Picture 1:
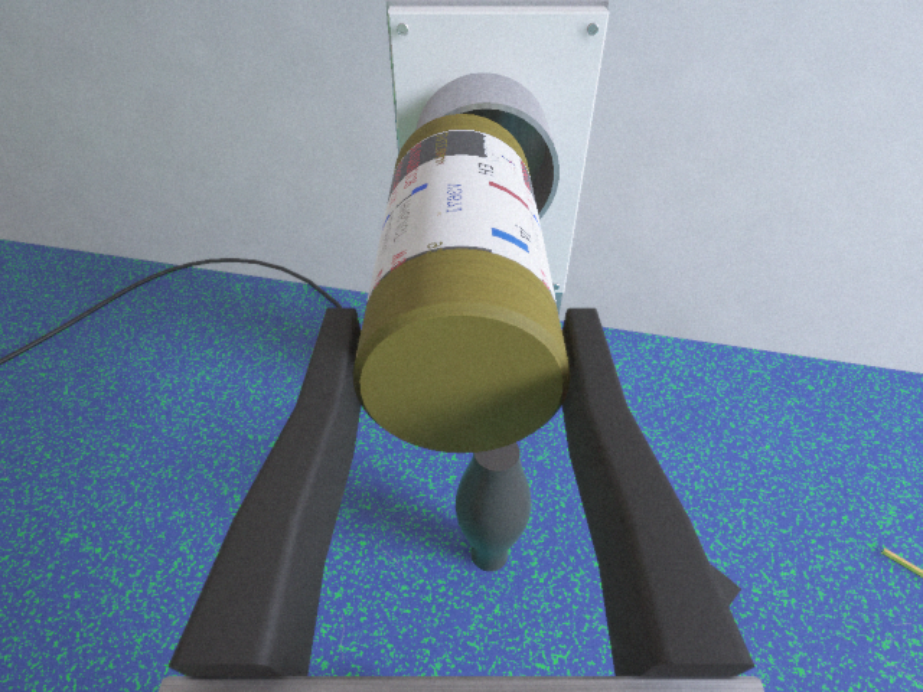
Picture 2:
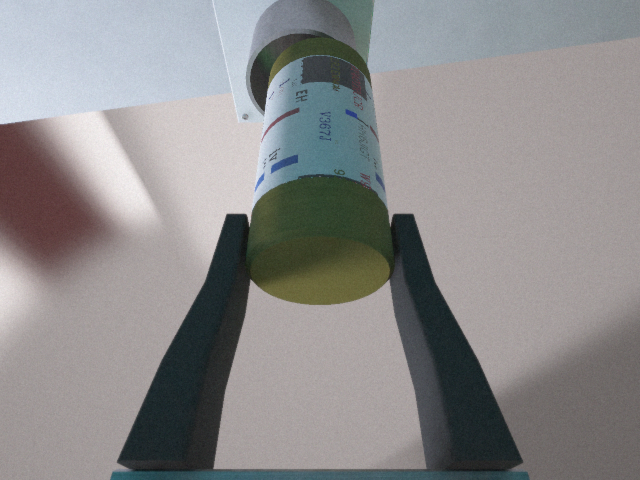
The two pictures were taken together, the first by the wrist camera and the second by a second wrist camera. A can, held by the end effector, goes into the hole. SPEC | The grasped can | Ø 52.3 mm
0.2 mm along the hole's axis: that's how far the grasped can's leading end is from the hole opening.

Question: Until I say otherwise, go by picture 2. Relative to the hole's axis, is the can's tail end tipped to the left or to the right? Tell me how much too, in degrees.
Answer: 0°
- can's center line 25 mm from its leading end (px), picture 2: (319, 117)
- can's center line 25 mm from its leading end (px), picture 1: (461, 212)
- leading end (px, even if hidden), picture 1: (461, 180)
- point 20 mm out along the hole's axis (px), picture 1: (486, 205)
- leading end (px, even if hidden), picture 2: (319, 86)
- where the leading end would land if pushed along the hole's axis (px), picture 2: (319, 86)
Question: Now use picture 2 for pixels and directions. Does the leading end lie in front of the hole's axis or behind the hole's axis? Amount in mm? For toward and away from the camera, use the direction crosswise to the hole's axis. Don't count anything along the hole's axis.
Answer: 0 mm
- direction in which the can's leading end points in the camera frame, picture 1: [0.00, -0.68, 0.73]
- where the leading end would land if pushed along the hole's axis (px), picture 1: (461, 180)
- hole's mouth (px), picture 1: (484, 180)
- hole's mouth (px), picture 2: (302, 86)
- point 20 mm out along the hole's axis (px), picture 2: (301, 110)
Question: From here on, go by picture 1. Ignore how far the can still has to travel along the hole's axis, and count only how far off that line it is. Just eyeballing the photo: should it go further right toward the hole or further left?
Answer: It should go further right.
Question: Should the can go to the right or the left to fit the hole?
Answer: It should go to the right.
